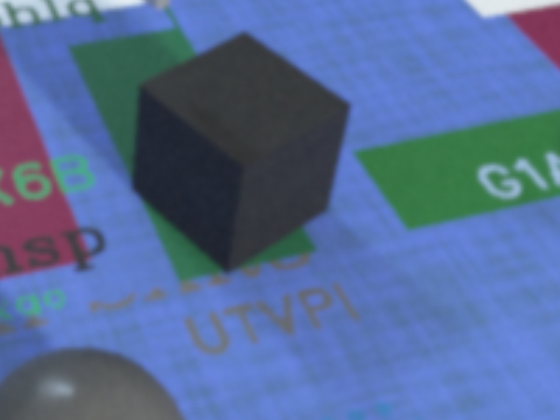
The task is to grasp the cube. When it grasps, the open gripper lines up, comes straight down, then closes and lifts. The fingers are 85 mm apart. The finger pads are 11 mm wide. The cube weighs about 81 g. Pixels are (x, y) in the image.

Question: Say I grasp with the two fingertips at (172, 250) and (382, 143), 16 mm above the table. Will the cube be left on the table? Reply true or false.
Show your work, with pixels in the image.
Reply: Way in: clear.
The fingers overlap it by 28 mm from their tips.
Width at the pads: 45 mm
Once gripped, the pads press on it head-on.
Weight: about 81 g
Center of mass: (236, 149), 20 mm horizontally from the middle of where it's gripped
The pads can hold that.
Answer: false
